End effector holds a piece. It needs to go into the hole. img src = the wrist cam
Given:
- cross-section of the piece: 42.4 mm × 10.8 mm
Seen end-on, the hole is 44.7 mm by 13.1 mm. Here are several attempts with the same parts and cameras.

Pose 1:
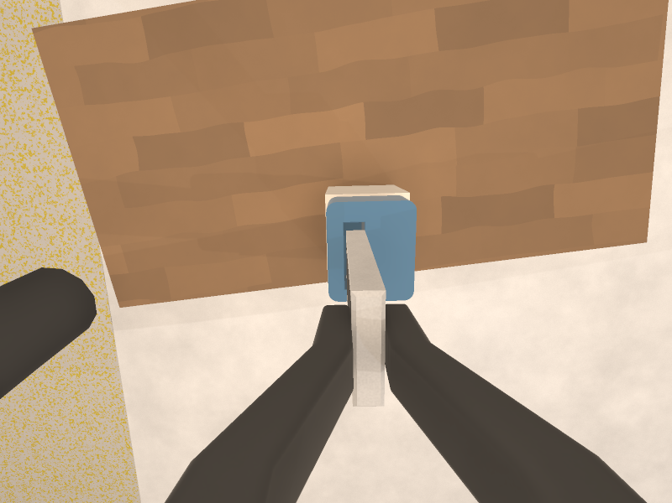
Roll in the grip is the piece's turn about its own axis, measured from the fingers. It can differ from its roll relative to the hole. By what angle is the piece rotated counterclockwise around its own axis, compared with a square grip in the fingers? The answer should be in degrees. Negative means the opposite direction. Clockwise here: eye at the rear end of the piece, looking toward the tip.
0
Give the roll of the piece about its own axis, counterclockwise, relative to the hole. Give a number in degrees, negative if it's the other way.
0
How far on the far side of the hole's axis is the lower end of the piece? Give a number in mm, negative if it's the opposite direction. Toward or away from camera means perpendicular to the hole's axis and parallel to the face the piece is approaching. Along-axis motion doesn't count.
0.0
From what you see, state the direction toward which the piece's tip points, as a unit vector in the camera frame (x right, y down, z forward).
[0.02, -0.25, 0.97]

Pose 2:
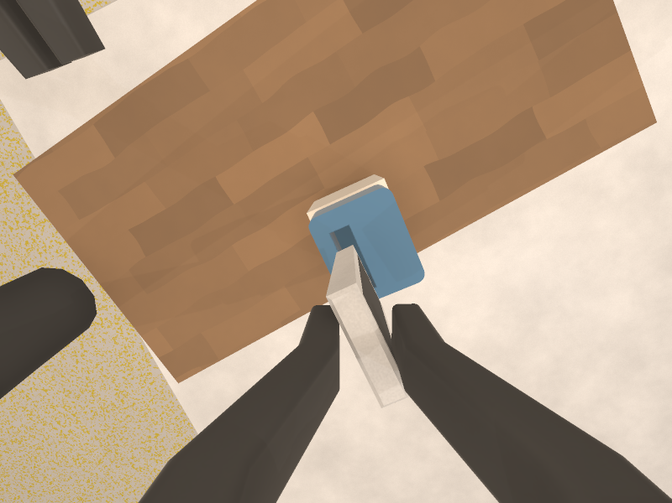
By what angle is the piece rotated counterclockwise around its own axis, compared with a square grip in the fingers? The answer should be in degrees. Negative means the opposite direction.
24
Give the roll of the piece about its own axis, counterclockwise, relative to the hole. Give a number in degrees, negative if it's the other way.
2
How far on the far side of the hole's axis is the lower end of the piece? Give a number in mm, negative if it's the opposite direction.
7.6
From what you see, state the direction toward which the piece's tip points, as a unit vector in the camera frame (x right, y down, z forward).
[0.05, -0.14, 0.99]

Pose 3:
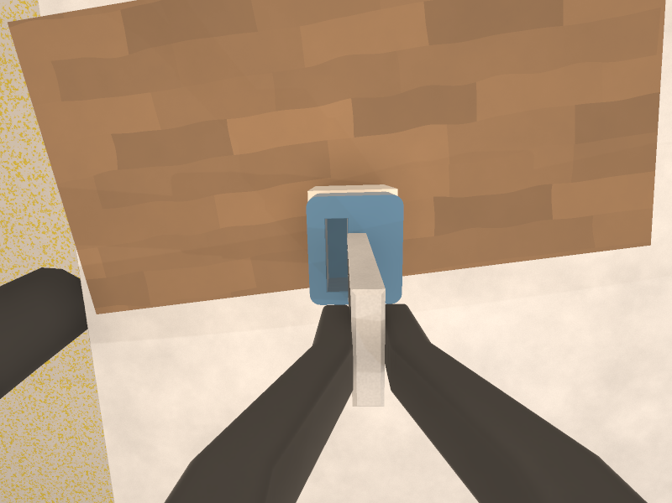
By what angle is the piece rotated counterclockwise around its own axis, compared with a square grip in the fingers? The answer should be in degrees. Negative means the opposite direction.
0
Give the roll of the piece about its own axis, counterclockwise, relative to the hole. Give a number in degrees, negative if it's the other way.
0
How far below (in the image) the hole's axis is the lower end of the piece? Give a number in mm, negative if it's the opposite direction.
6.7
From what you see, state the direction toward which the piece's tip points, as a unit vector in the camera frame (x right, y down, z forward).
[0.03, -0.23, 0.97]

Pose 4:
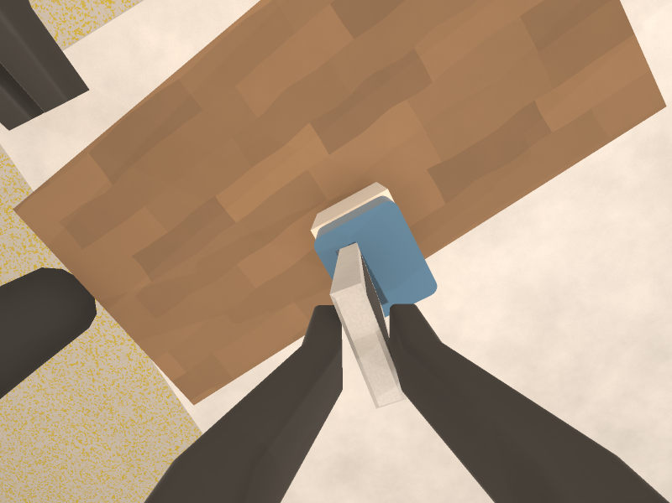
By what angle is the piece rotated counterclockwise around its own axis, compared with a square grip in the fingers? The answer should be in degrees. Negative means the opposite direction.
20
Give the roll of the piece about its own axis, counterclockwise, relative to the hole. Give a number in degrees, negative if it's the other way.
-7
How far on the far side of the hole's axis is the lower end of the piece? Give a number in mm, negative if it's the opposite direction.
-2.4
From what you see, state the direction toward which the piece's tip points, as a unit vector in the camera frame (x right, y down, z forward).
[0.05, -0.15, 0.99]
